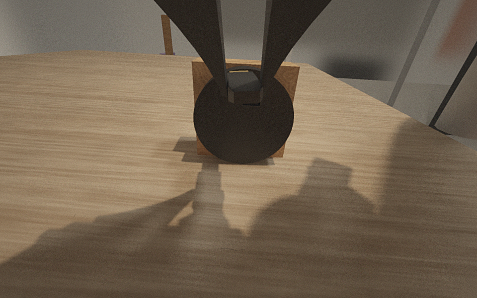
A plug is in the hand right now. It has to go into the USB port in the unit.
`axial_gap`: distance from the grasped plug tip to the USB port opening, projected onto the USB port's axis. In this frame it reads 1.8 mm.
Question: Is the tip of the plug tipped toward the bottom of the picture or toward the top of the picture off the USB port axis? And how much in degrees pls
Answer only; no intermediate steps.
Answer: 0°
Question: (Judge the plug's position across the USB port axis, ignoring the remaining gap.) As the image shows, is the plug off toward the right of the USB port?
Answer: No
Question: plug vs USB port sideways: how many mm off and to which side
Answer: 8.8 mm, left
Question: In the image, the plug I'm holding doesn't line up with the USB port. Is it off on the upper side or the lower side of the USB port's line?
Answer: upper
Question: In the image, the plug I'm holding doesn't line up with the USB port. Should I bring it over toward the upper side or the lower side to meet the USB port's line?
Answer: lower
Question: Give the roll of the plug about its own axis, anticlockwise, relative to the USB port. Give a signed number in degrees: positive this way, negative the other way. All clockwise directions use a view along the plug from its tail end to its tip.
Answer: +4
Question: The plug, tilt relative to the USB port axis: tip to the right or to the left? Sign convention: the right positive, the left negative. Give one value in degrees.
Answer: -3
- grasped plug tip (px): (238, 74)
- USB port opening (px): (251, 102)
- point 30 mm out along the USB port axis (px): (255, 117)
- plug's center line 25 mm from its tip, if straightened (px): (239, 82)
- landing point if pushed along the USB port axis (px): (238, 74)
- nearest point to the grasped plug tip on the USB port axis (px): (251, 103)
